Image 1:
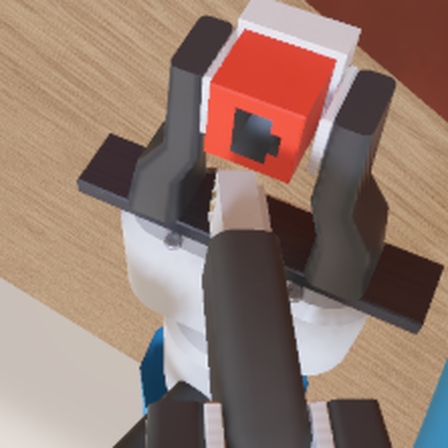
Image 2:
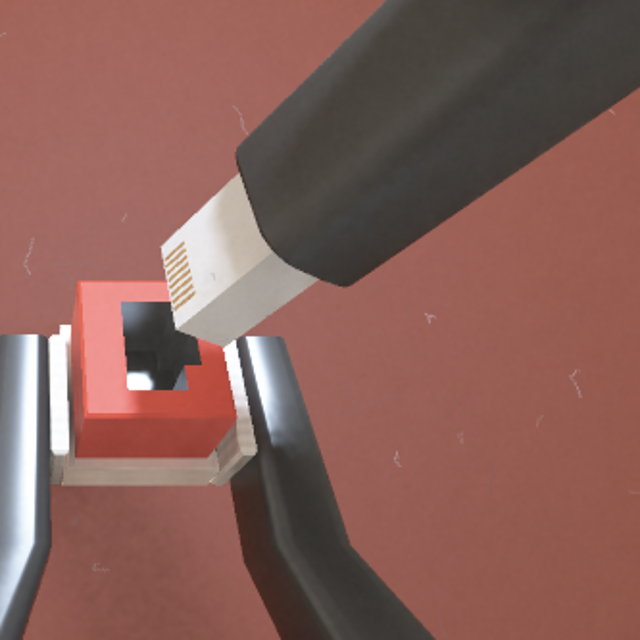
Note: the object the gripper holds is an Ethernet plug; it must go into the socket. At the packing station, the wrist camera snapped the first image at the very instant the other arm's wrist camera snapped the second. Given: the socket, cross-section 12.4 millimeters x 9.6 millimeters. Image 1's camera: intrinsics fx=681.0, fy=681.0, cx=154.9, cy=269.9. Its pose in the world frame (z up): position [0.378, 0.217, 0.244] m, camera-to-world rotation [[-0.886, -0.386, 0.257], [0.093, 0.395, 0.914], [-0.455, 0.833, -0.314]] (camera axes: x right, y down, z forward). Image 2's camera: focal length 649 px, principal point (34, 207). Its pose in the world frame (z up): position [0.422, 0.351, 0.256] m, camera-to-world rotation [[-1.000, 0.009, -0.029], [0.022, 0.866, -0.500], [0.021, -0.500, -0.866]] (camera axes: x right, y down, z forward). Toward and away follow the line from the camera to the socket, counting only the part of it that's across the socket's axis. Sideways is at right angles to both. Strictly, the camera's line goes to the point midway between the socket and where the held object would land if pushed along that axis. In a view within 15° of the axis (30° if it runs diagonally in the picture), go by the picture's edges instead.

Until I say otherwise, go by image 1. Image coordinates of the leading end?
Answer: (230, 192)

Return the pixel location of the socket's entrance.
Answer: (250, 136)

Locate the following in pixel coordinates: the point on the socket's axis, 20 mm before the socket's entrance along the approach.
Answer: (204, 215)

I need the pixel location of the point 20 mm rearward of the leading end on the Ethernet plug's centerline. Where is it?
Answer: (241, 283)

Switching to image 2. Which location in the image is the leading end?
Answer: (189, 296)

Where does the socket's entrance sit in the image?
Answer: (152, 343)

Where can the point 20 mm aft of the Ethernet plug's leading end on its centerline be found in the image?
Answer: (327, 181)

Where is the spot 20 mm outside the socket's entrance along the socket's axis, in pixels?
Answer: (184, 257)

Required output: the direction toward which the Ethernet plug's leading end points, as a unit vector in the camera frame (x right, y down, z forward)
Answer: [-0.50, 0.62, 0.61]

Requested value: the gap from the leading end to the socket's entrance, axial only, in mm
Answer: 13.1

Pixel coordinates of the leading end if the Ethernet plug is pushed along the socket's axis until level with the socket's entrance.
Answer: (168, 347)

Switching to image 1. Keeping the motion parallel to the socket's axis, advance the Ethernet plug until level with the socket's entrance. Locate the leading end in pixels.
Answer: (259, 142)

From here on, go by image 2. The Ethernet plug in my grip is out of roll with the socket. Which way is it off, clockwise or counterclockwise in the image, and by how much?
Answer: Clockwise, by 2°.

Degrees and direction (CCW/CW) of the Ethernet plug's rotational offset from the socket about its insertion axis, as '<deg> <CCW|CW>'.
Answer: 2 CW

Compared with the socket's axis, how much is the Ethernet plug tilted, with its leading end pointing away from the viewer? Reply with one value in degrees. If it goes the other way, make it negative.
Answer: -20

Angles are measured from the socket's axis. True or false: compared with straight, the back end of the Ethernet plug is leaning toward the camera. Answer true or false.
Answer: false

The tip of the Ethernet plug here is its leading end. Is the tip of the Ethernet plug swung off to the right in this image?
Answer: No.

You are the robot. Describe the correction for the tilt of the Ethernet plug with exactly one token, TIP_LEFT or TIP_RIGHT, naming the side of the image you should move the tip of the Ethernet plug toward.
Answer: TIP_RIGHT

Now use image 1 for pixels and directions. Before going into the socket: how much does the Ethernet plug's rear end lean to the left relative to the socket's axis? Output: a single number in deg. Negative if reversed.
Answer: -26

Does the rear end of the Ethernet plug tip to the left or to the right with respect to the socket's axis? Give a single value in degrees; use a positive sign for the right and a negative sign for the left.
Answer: 26
